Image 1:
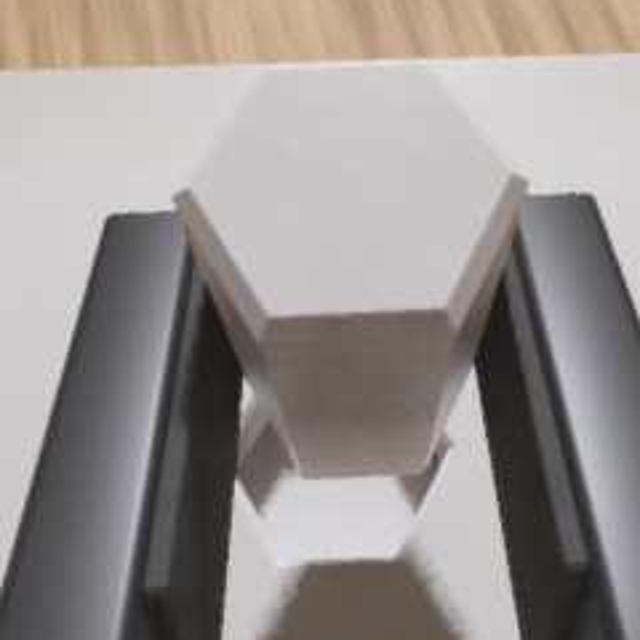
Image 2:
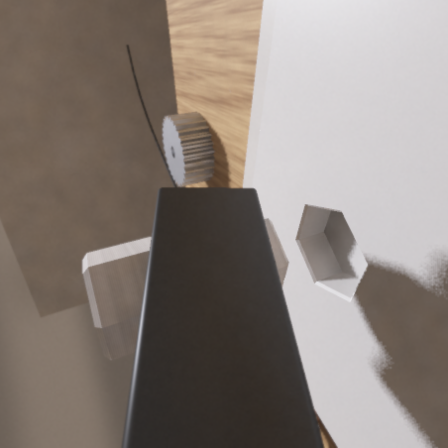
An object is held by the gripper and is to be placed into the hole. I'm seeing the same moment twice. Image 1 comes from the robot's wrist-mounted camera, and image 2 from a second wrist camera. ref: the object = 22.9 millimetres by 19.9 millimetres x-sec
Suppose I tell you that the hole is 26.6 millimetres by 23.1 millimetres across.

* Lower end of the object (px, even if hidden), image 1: (359, 378)
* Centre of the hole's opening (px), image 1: (336, 451)
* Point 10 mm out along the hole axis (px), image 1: (331, 430)
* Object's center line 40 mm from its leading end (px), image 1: (351, 193)
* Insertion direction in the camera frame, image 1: [0.00, 0.51, 0.86]
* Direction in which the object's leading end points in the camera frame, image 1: [-0.01, 0.51, 0.86]
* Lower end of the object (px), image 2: (265, 252)
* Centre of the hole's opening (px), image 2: (326, 250)
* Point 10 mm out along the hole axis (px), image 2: (295, 261)
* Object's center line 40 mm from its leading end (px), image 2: (102, 303)
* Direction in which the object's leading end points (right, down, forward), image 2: [0.91, -0.22, 0.35]
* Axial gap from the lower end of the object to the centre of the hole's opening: 17.5 mm
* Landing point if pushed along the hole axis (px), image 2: (321, 234)
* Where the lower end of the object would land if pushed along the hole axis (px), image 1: (363, 422)
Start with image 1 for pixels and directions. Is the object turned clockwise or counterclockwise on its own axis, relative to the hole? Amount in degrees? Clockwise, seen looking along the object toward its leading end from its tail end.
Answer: Counterclockwise, 1°
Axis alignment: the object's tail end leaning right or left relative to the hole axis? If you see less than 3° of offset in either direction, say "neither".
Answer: neither
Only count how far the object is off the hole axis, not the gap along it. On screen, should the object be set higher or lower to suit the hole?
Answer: lower
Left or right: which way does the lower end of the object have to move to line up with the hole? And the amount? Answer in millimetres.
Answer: Left, 3.2 mm
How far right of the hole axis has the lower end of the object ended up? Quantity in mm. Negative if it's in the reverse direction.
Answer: +3.2
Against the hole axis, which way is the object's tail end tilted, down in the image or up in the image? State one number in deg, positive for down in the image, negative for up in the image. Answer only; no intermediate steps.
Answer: 0
